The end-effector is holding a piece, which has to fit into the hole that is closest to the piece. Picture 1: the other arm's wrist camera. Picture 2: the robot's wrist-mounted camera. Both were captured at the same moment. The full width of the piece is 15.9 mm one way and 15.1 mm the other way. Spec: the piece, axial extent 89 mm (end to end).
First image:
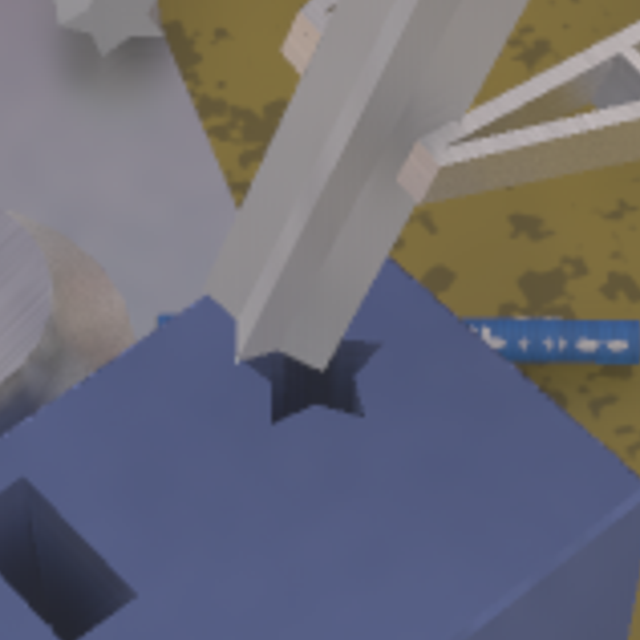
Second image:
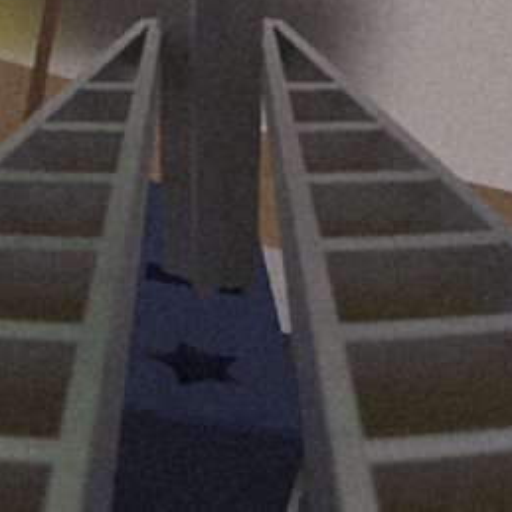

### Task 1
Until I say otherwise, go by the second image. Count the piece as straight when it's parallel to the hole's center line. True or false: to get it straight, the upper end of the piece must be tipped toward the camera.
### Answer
False
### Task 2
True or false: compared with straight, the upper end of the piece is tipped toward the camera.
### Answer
True
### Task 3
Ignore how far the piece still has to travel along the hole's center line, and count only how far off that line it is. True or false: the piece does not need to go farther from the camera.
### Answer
True
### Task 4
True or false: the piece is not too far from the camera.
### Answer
False
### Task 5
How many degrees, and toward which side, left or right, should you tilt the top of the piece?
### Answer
10.0 degrees, right
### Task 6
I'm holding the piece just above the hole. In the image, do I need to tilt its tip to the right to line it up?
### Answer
No
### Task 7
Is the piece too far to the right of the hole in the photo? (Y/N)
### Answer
N
